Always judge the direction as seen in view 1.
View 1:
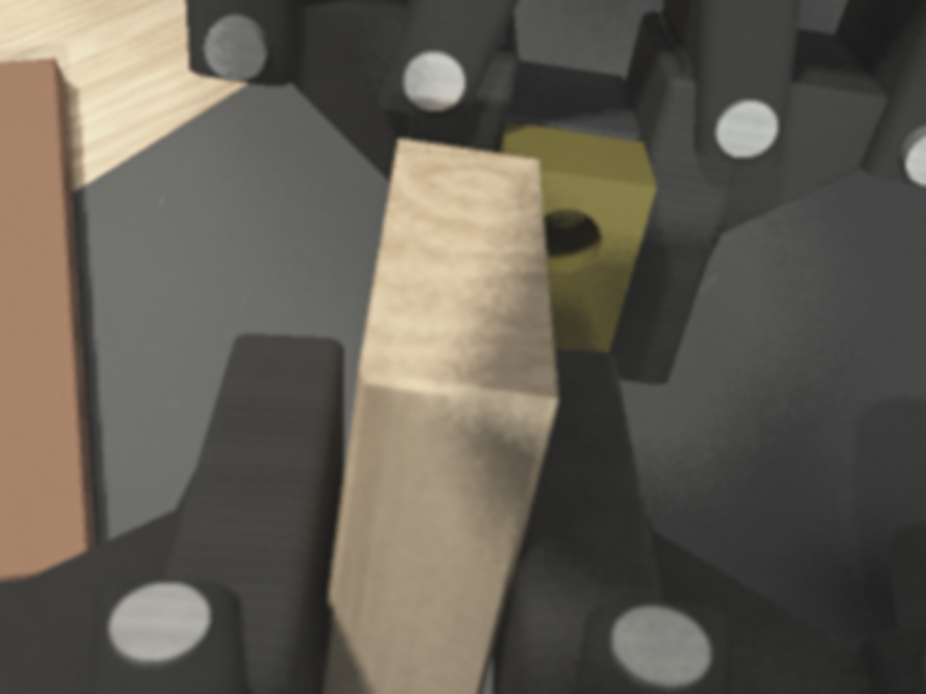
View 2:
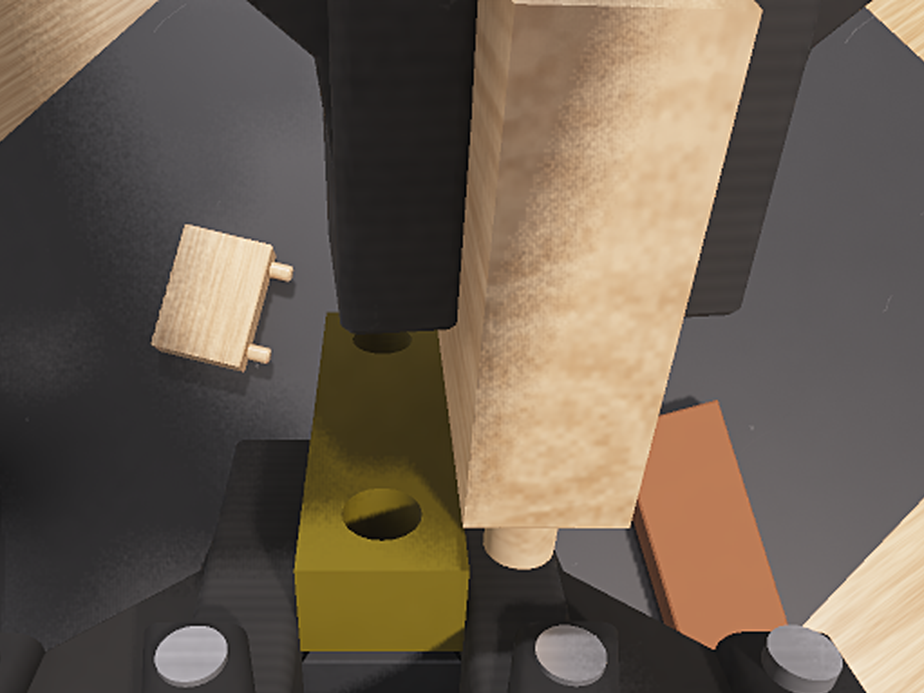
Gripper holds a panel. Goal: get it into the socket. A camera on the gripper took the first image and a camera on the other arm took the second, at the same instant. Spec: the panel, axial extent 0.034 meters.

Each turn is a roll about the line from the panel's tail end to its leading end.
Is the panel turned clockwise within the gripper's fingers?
yes

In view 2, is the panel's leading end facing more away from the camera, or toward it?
away

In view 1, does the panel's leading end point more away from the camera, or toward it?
away
